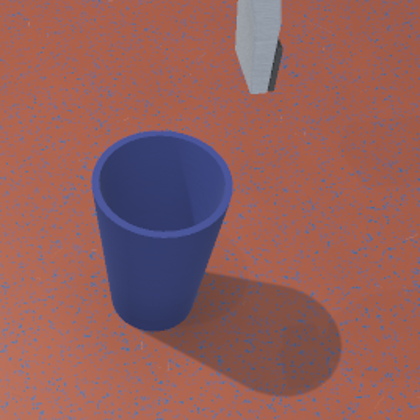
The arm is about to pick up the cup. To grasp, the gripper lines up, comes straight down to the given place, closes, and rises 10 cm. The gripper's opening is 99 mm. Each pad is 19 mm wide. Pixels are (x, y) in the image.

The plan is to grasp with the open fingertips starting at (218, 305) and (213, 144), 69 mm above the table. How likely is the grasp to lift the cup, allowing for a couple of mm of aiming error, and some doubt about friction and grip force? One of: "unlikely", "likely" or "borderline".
borderline
